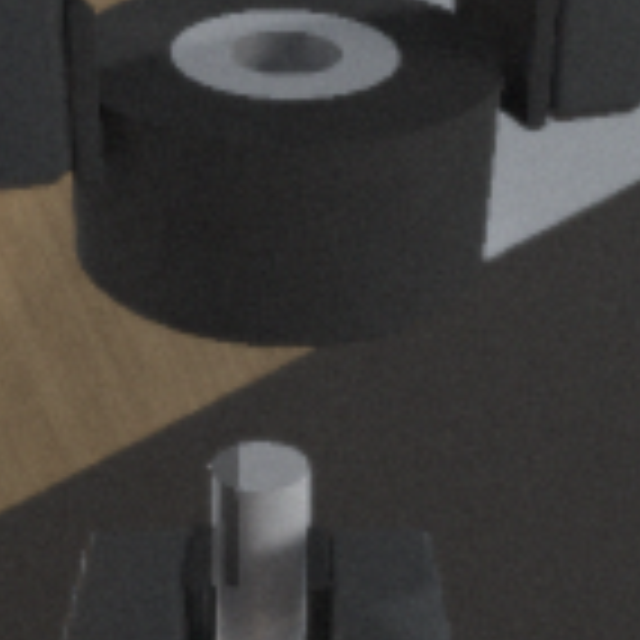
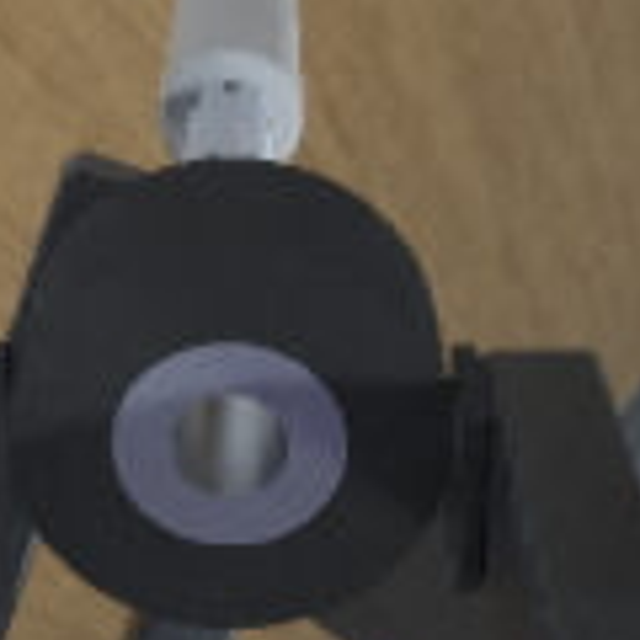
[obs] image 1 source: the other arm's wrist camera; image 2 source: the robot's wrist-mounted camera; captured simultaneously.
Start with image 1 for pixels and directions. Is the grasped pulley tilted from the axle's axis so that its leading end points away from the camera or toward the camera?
Away
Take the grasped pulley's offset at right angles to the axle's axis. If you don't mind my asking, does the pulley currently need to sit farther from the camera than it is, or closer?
farther
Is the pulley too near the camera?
Yes
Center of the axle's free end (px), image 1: (259, 466)
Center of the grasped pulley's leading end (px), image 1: (279, 246)
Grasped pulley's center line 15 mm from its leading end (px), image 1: (283, 91)
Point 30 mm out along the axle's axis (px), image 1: (256, 177)
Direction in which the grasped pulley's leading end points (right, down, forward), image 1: [-0.03, 0.81, 0.58]
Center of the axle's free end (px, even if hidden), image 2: (222, 231)
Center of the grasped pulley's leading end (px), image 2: (233, 341)
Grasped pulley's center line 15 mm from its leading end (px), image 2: (230, 425)
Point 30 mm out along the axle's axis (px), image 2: (215, 348)
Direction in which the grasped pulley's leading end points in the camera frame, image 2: [0.02, -0.46, 0.89]
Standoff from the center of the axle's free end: 23.9 mm
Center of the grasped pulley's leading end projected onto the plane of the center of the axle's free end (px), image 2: (237, 249)
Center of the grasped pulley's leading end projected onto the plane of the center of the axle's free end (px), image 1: (280, 473)
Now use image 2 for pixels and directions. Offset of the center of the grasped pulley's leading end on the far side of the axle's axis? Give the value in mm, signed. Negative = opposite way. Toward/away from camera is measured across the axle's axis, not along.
1.9
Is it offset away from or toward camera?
Away
